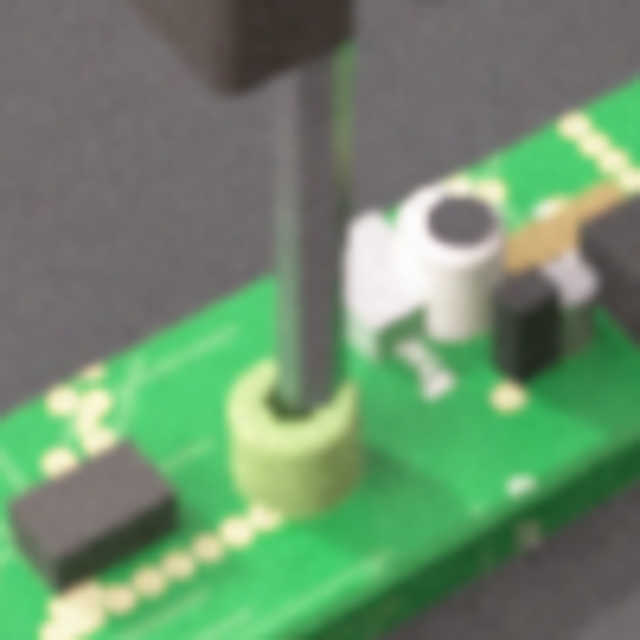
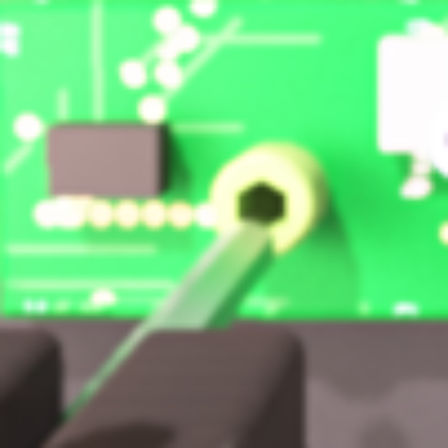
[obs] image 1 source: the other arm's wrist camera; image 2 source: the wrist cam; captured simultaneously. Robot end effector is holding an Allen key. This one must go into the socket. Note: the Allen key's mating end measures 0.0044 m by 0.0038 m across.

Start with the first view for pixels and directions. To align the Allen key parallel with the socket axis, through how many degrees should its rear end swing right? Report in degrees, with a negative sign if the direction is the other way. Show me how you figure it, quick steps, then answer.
Tip at (311, 388)
20 mm back along its center line: (313, 159)
If it were straight, that would be at (300, 150)
The difference has a component of 12.8 px right
At about 17.52 px/mm, that's 12.8 / 17.52 = 0.7 mm
Its rear end leans asin(0.7 / 20) = 2° that way, so its tip points left
=> -2
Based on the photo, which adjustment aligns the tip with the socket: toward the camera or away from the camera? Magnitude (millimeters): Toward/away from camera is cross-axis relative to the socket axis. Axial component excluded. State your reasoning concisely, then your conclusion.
The first view: tip at (311, 388), socket at (295, 399)
The second view: tip at (249, 246), socket at (261, 207)
Let g be the gap along the axis, d the offset away from the first view's camera, and s the offset to the right in the first view
s ≈ 1.0 mm
In the first view it looks 0.6 mm out along the axis: 0.67 g + 0.74 d = 0.6
In the second view it looks 2.6 mm out along the axis: 0.28 g - 0.92 d - 0.26 s = 2.6
Solving: g = 3.2 mm, d = -2.1 mm
=> 2.1 mm away
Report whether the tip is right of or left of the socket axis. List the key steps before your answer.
Tip at (311, 388), socket at (295, 399)
Gap along the axis ≈ 3.3 mm
Pushed straight in, it lands at (313, 424)
Its miss has a component of 17.0 px right
Scale that way ≈ 16.43 px/mm
Offset = 17.0 / 16.43 = 1.0 mm
=> Right
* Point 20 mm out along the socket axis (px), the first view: (283, 166)
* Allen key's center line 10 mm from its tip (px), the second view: (218, 285)
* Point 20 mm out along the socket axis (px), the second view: (194, 266)
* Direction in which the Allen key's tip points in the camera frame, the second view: [0.00, -0.13, 0.99]
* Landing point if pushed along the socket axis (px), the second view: (259, 237)
